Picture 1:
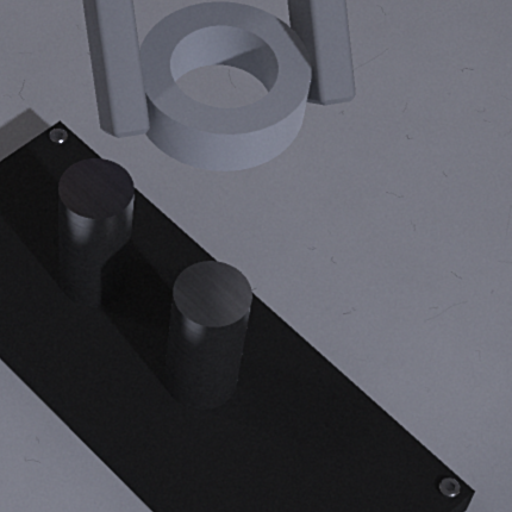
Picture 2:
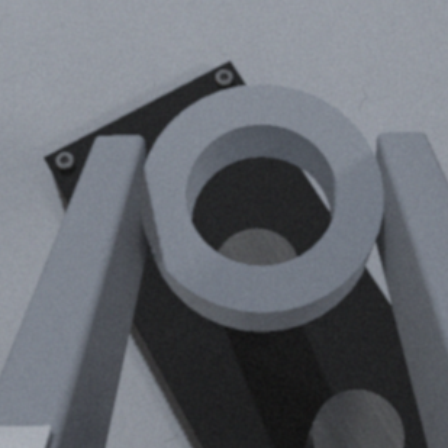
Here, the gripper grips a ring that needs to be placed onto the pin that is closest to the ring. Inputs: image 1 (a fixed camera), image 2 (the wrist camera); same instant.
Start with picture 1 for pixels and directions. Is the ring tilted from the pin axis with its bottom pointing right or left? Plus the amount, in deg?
0°
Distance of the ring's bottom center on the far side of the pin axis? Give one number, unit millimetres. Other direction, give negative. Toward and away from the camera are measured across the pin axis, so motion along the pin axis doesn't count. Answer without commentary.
10
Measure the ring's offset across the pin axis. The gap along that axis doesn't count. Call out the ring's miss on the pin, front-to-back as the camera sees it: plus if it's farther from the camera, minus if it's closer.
+10 mm
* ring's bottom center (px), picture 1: [219, 104]
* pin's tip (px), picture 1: [212, 293]
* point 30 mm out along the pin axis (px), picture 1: [221, 229]
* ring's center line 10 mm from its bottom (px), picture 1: [222, 77]
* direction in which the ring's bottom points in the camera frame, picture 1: [-0.01, 0.53, 0.85]
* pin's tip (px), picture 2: [256, 269]
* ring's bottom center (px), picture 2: [261, 220]
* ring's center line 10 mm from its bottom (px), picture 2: [261, 201]
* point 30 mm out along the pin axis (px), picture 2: [255, 230]
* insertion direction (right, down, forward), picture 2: [0.02, 0.36, 0.93]
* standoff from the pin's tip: 67 mm
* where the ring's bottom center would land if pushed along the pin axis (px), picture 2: [261, 310]
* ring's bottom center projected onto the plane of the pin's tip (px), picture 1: [199, 262]
